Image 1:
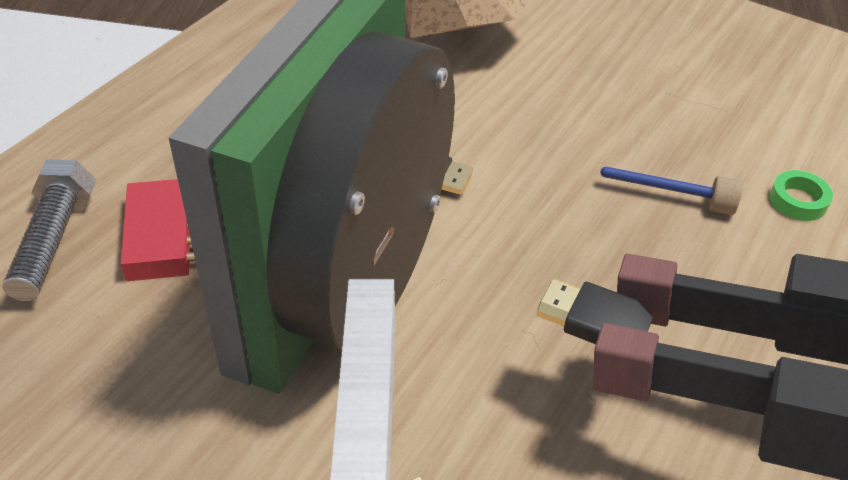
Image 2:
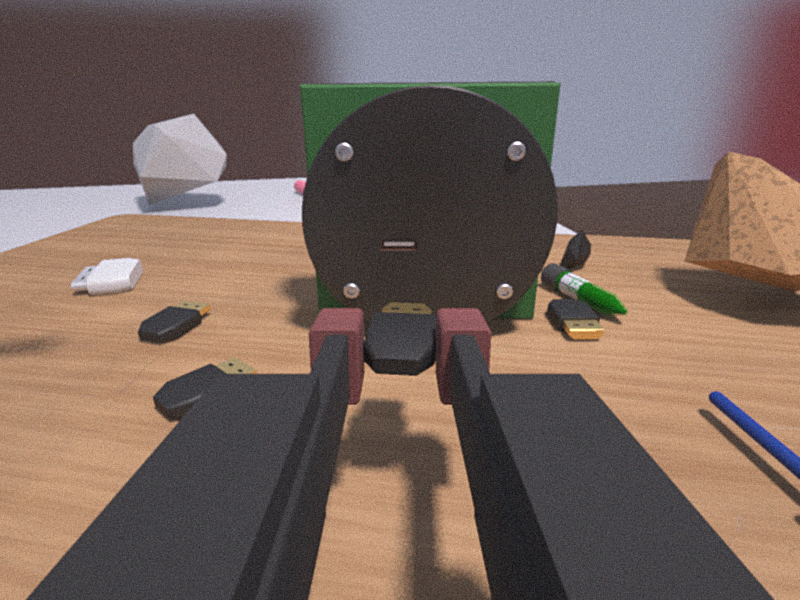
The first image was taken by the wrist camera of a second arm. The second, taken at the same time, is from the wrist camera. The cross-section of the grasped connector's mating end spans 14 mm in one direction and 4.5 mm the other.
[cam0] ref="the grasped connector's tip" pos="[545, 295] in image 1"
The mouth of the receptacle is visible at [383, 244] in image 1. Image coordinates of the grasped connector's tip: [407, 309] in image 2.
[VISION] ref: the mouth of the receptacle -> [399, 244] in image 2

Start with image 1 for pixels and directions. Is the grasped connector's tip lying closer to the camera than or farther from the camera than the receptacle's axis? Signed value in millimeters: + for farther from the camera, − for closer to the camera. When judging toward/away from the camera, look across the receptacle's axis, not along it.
5.4
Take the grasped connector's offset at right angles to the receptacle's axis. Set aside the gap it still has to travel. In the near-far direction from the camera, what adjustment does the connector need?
Move it nearer the camera.
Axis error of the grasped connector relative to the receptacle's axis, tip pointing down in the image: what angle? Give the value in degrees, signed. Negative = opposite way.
-3.0
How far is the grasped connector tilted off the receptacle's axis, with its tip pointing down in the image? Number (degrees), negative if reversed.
-3.0
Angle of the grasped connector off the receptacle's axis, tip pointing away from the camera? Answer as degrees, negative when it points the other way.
2.4
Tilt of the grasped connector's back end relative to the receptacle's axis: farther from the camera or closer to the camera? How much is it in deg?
2.4 degrees closer
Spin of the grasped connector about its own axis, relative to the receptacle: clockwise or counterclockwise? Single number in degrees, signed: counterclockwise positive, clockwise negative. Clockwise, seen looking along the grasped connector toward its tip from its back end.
-0.5
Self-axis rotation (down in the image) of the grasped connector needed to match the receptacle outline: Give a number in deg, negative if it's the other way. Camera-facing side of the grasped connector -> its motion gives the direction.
0.5
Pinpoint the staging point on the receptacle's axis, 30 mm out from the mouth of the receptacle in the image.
[476, 273]
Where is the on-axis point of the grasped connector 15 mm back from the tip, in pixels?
[593, 313]
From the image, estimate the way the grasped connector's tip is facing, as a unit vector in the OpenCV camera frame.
[-0.90, -0.34, 0.27]
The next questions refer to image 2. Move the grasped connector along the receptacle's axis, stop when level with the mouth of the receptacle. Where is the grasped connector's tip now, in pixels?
[408, 254]
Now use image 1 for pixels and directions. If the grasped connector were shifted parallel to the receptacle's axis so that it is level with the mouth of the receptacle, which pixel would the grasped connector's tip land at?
[388, 244]
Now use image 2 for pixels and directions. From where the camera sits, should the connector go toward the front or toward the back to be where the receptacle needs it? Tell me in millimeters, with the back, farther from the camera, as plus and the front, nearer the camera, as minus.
-3.6 mm
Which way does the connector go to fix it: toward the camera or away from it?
Toward the camera, 3.6 mm.
